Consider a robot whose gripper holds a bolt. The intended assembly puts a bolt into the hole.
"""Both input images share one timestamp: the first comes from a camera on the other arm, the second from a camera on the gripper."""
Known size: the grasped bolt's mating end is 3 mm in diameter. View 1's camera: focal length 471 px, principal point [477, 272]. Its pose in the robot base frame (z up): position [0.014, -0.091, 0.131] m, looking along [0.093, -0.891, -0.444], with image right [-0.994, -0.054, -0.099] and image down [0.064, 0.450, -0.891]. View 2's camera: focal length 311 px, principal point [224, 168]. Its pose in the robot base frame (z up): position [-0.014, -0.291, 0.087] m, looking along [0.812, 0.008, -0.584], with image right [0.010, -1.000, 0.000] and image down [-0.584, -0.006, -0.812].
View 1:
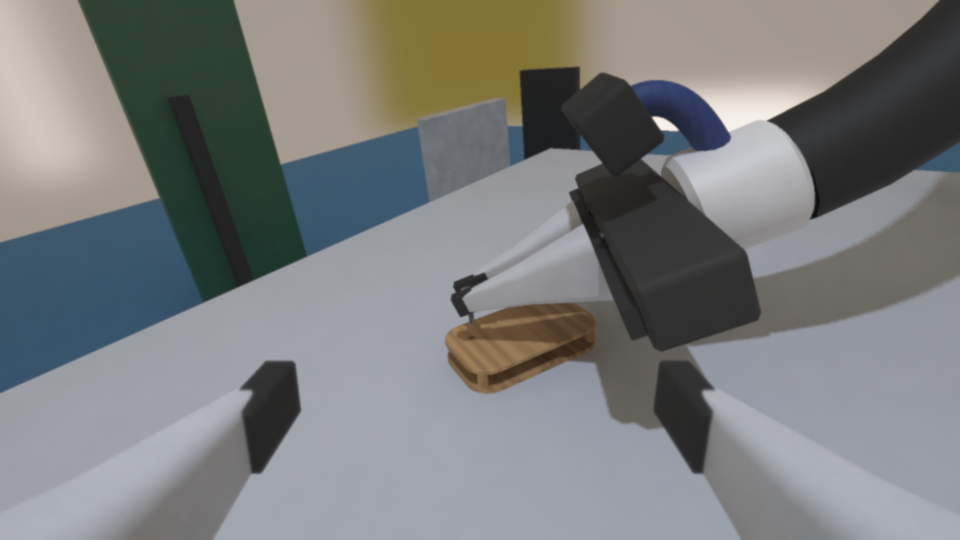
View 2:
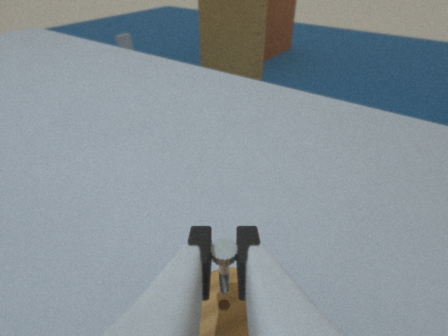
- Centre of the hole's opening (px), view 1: [472, 337]
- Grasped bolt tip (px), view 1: [471, 322]
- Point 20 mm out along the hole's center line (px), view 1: [467, 304]
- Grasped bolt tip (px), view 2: [224, 290]
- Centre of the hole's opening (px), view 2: [224, 304]
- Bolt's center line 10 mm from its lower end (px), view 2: [224, 269]
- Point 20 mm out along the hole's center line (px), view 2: [224, 264]
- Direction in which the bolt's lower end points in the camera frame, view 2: [0.00, 0.81, 0.58]
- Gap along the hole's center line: 9 mm
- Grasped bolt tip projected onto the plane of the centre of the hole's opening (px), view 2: [224, 307]
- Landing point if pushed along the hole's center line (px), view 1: [473, 337]
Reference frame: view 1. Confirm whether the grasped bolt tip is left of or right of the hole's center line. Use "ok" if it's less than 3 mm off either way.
ok
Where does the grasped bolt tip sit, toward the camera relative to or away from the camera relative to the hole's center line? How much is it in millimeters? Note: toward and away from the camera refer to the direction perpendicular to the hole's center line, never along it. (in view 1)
0 mm
